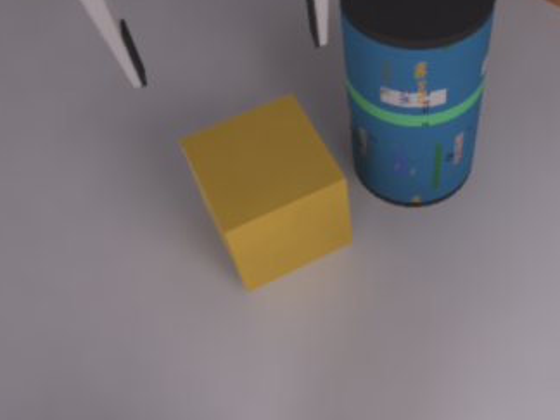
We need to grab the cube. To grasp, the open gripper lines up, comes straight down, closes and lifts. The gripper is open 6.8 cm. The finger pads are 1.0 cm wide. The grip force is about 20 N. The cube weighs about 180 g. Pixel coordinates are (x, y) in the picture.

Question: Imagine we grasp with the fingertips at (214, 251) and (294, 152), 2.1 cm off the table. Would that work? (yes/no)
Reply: no
